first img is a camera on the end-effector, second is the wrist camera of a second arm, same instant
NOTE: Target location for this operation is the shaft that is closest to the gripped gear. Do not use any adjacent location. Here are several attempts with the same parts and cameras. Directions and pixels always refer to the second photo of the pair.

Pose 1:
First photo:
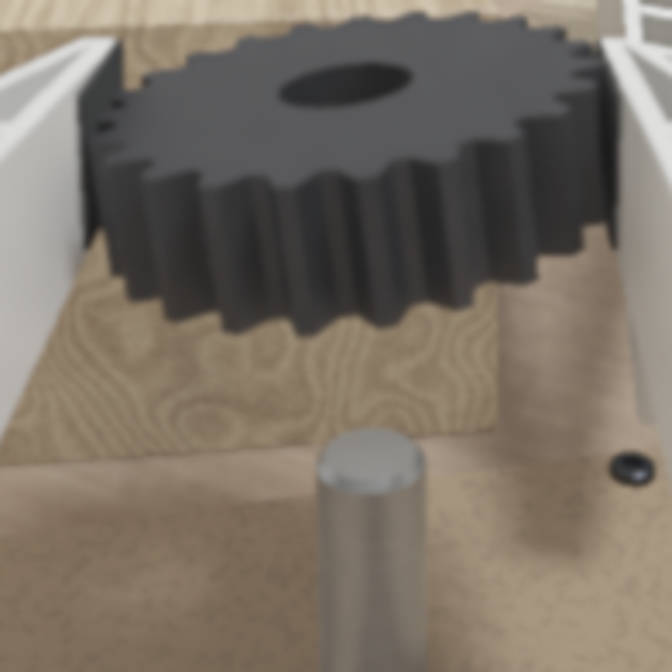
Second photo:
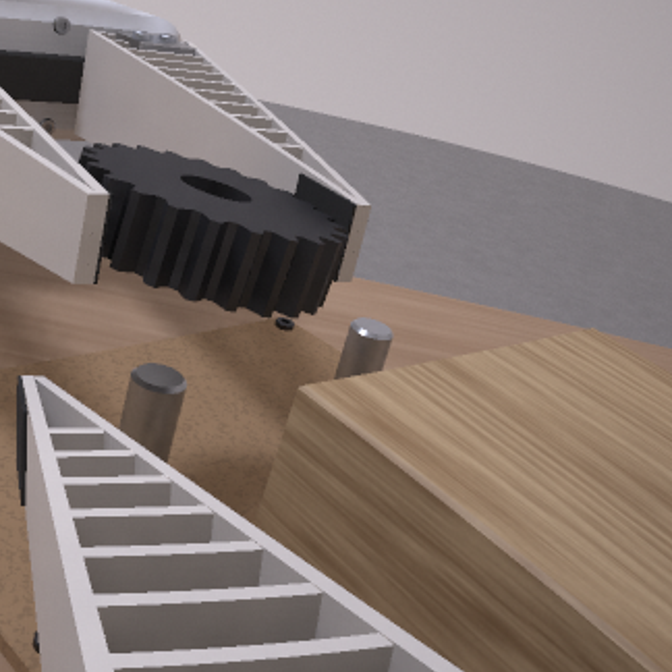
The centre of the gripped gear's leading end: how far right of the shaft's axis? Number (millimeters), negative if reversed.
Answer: 1.3
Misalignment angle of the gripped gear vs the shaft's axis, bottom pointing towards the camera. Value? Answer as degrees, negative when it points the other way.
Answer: 4
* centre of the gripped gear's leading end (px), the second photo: x=194, y=257

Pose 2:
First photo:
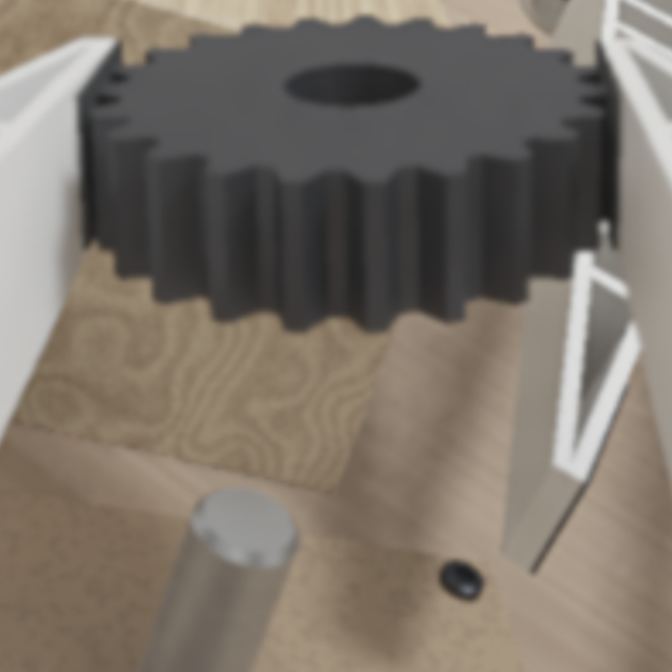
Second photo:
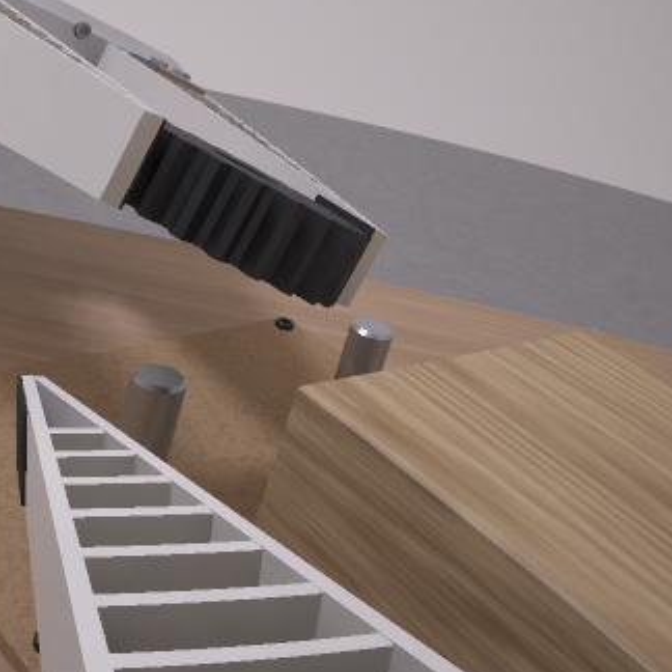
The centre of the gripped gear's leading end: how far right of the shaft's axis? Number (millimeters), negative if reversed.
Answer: 3.0
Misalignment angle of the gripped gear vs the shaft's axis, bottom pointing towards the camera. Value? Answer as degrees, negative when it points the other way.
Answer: 11
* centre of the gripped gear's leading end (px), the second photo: x=210, y=234

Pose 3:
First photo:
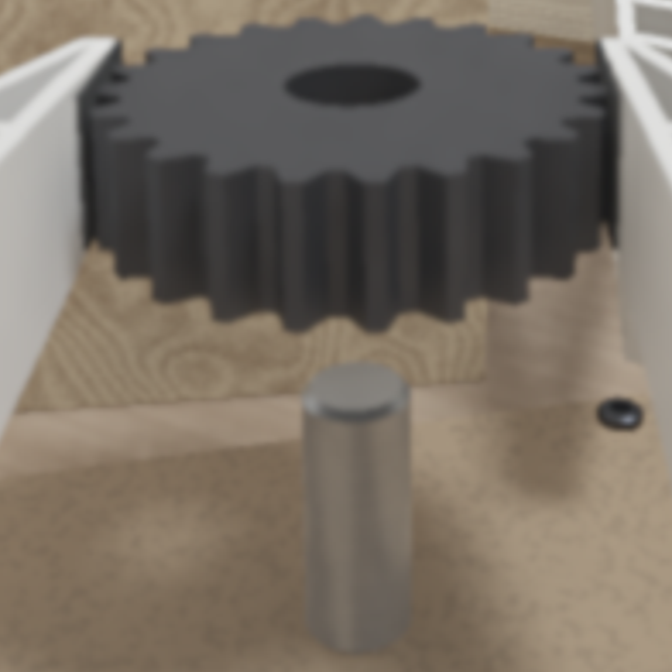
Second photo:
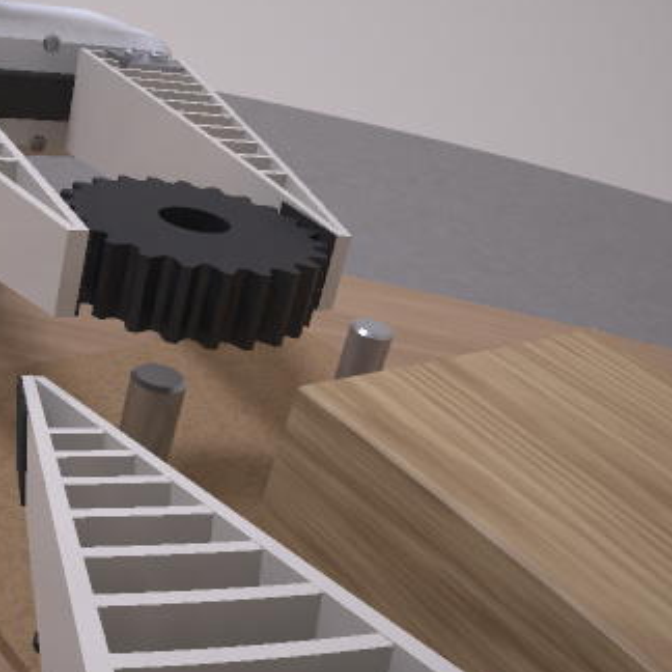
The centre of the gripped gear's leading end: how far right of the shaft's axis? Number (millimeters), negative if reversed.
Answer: 0.0
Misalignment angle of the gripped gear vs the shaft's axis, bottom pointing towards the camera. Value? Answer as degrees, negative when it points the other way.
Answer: 0
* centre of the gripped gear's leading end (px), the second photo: x=180, y=287

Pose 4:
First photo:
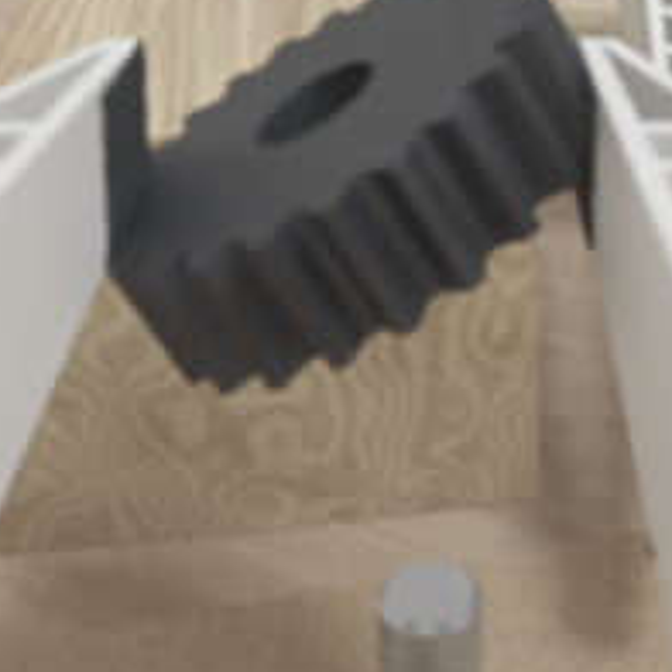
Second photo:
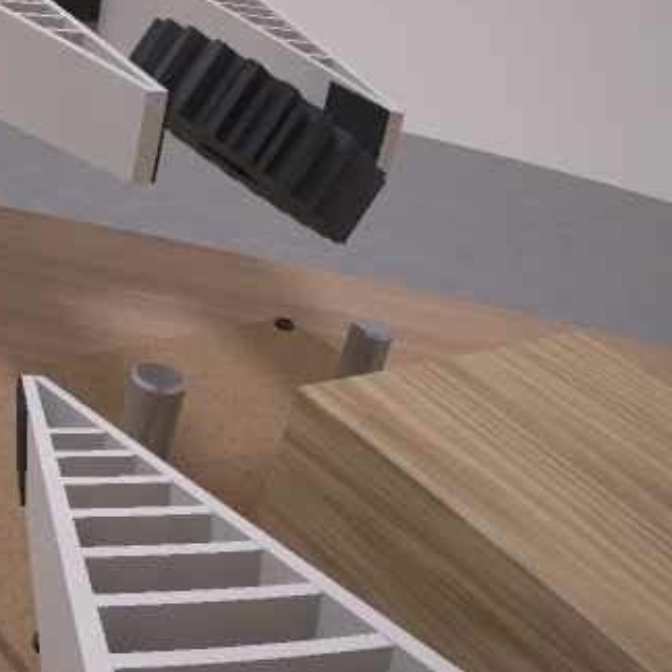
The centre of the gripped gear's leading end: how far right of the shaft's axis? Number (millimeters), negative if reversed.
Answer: 3.5
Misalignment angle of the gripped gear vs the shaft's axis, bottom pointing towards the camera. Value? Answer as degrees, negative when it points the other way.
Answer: 18
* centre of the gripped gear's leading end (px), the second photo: x=227, y=162

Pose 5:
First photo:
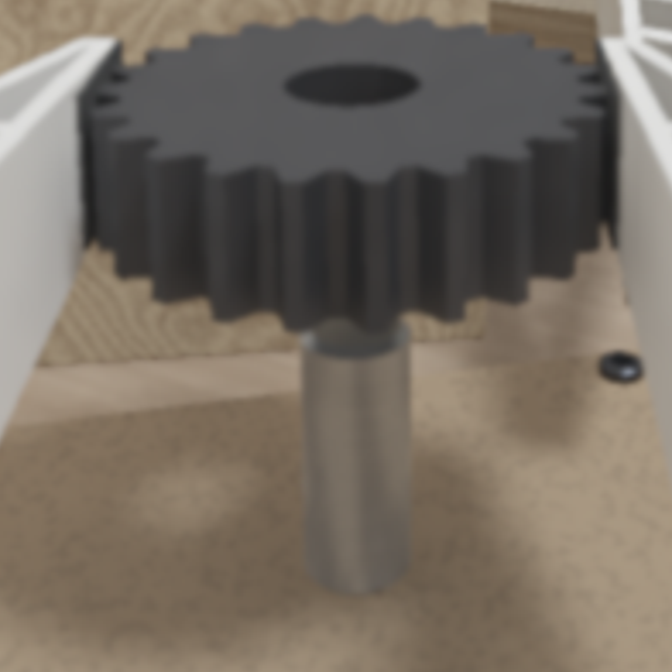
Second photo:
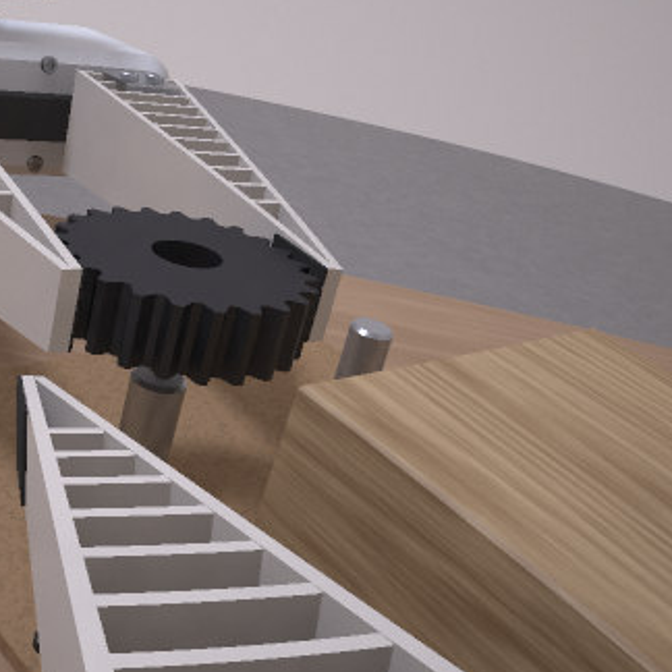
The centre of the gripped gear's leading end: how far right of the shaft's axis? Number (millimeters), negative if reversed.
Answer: 0.0
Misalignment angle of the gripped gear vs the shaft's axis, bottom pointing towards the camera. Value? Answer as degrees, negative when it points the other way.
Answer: 0
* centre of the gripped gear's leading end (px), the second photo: x=172, y=319
